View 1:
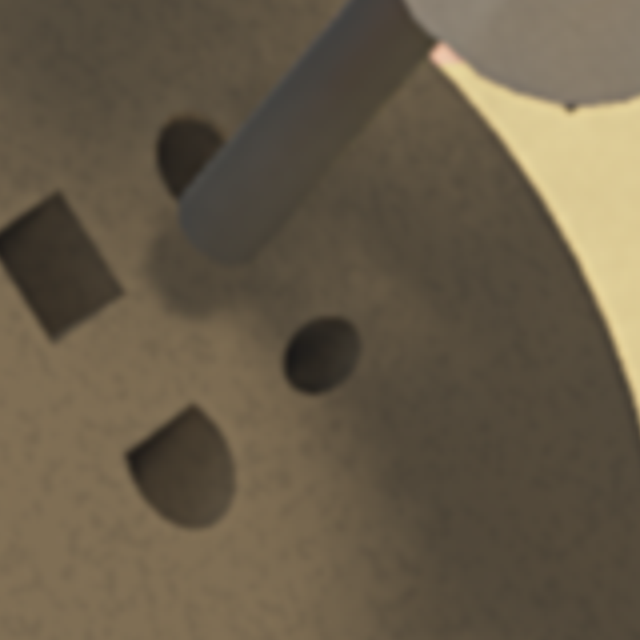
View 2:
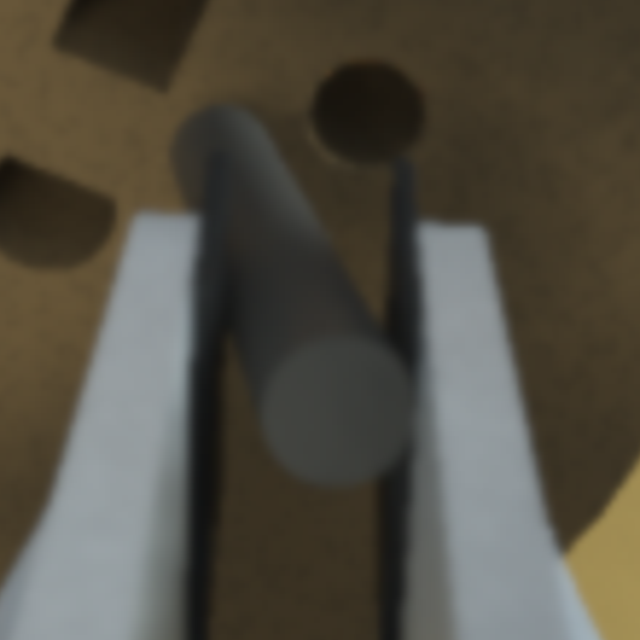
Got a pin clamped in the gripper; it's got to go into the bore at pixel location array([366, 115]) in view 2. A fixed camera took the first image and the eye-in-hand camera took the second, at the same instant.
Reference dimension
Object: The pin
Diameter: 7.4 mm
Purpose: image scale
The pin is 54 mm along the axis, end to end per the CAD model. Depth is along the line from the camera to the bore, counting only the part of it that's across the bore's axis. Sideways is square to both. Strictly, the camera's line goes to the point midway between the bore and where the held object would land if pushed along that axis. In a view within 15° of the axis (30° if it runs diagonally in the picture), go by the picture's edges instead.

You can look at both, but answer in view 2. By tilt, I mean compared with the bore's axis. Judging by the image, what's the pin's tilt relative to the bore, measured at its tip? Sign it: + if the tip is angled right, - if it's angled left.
-8.8°
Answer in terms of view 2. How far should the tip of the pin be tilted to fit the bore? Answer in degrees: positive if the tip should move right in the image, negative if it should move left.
+8.8°
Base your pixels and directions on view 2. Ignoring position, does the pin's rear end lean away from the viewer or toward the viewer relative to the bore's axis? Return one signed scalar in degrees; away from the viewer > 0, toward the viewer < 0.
-12.5
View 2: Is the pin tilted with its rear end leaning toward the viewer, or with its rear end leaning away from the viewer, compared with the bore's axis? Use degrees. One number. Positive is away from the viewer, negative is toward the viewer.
-12.5
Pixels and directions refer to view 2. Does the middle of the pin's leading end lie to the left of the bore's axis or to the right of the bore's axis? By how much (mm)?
10.8 mm left
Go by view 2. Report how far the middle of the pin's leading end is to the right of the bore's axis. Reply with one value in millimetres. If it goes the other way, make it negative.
-10.8
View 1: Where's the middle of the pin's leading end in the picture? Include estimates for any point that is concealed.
(219, 227)
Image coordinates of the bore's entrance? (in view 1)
(202, 166)
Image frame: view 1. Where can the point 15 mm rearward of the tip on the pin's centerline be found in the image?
(319, 110)
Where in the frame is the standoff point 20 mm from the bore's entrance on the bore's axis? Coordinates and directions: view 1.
(364, 70)
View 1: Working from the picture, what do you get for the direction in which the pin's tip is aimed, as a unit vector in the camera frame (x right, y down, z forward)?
[-0.52, 0.60, 0.60]
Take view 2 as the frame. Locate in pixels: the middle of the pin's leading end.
(219, 154)
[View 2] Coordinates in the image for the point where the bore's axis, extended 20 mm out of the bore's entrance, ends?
(369, 237)
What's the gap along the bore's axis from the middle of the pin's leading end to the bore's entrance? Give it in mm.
7.6 mm
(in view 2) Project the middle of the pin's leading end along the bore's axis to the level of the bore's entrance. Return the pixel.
(225, 112)
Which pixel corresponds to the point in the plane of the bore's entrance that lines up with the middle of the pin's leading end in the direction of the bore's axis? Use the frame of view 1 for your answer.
(157, 262)
